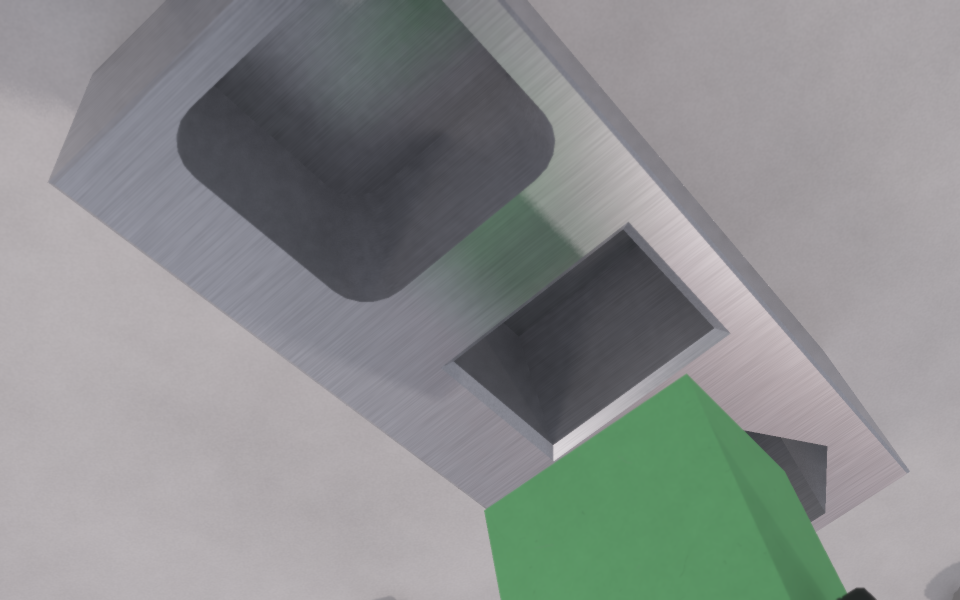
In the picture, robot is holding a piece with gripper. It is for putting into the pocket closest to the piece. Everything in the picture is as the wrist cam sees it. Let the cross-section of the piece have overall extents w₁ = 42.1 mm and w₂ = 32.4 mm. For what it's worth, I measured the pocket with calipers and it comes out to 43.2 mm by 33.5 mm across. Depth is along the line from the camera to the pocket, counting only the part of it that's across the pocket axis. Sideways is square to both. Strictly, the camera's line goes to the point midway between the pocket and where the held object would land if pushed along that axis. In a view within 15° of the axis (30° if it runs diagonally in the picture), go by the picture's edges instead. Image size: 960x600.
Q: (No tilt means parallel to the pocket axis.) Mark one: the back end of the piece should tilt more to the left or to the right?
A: right
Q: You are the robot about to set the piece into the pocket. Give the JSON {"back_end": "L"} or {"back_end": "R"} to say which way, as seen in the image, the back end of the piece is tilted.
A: {"back_end": "L"}
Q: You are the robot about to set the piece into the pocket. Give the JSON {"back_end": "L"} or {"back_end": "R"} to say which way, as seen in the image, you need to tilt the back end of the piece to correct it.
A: {"back_end": "R"}
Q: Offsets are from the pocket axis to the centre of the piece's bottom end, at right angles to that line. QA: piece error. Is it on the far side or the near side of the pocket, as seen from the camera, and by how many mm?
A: Far side, 0.8 mm
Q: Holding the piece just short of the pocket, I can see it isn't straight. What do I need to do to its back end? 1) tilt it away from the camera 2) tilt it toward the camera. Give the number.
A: 2
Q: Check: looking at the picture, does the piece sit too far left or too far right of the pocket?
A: Too far left
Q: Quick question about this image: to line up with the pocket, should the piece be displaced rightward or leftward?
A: It should be displaced rightward.
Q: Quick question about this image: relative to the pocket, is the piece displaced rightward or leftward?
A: It's displaced leftward.
